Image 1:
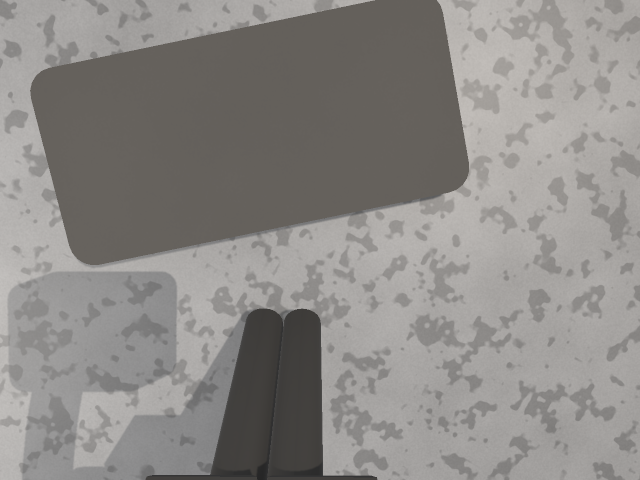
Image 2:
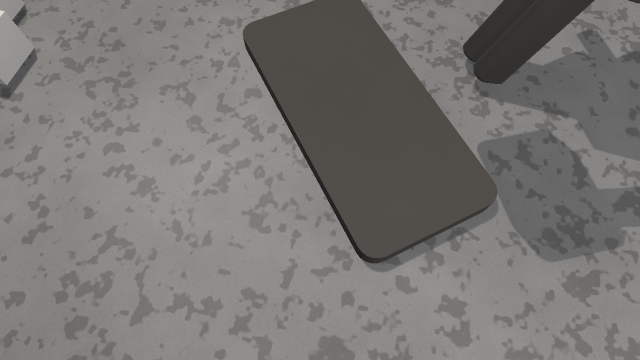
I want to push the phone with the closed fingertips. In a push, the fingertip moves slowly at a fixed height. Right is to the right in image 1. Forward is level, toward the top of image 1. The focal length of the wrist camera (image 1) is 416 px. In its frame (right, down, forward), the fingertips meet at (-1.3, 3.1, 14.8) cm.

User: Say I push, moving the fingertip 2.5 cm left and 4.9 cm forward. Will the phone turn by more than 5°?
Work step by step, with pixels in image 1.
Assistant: The push goes from (283, 327) to (211, 187).
In image 1, it goes mostly up.
The center of mass is at (254, 133).
The push's line passes left of the center of mass.
Pushing up, left of the center of mass, turns it clockwise.
Answer: Yes

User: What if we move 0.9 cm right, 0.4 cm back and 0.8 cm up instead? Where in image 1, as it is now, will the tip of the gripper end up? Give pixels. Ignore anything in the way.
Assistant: (309, 347)

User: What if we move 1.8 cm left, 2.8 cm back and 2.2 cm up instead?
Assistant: (221, 437)
